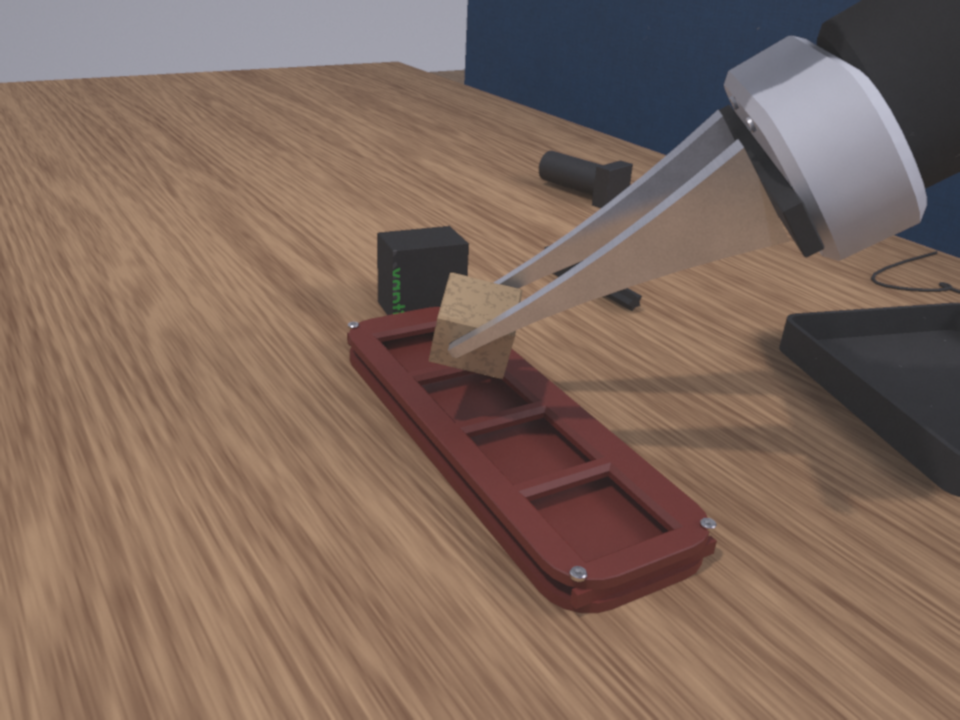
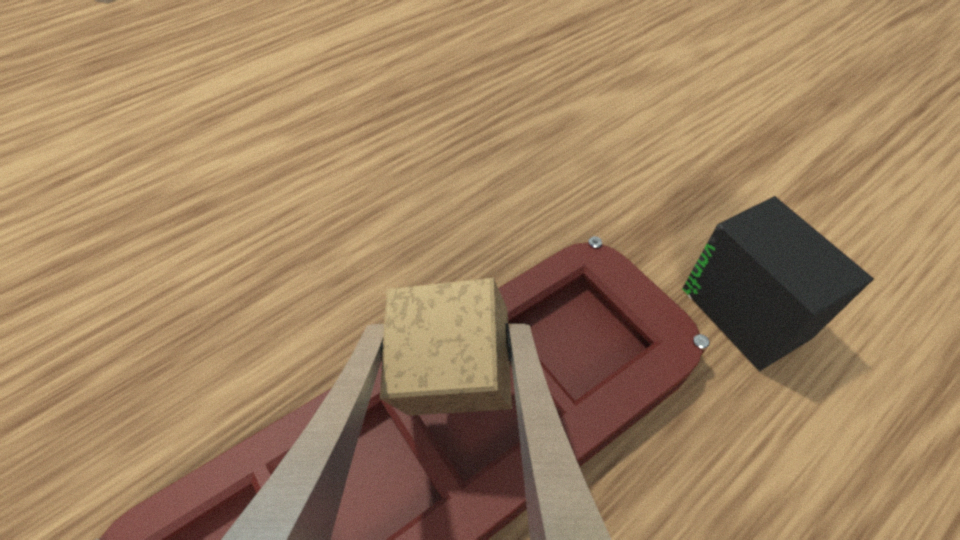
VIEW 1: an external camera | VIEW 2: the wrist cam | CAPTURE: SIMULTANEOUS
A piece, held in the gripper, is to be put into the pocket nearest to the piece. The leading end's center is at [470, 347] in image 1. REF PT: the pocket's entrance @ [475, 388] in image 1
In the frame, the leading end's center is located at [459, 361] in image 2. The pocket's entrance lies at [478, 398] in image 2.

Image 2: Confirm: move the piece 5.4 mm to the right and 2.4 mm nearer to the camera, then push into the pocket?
No. Swing the piece's upper end 12.5° to the right and 9.5° further from the camera, pivoting on its leading end. Roll it 35.3° anticlockwise, as seen from its upper end. Then make that move, and slide it straight in.
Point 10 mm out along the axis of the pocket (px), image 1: [476, 367]
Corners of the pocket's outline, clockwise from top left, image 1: [417, 377], [491, 360], [534, 399], [457, 419]
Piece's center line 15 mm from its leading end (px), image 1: [477, 319]
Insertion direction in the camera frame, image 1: [-0.05, 0.88, 0.48]
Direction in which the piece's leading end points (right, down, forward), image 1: [-0.19, 0.73, 0.66]
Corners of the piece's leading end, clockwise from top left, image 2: [415, 320], [504, 312], [508, 406], [412, 412]
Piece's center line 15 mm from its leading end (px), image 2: [446, 345]
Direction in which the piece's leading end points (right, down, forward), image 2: [0.21, 0.43, 0.88]
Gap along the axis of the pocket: 22.0 mm
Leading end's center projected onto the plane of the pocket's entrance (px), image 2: [461, 391]
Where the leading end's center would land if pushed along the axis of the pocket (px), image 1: [468, 394]
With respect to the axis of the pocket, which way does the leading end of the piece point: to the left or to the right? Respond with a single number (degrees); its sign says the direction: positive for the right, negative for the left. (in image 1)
-8.5
